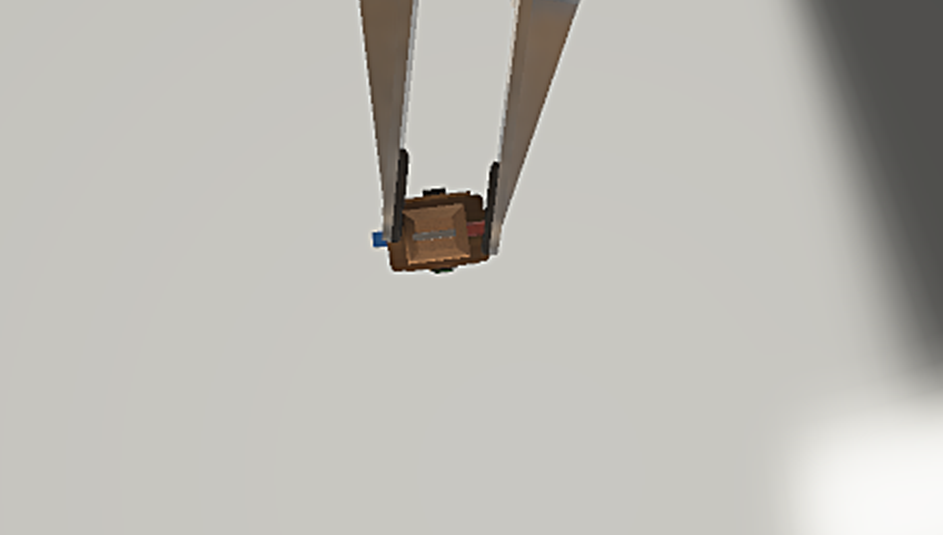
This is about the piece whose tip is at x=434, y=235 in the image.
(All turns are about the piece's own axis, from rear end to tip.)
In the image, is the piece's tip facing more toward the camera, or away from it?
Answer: Toward

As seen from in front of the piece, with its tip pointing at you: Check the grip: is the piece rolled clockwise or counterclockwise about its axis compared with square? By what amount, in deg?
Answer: Counterclockwise, 14°
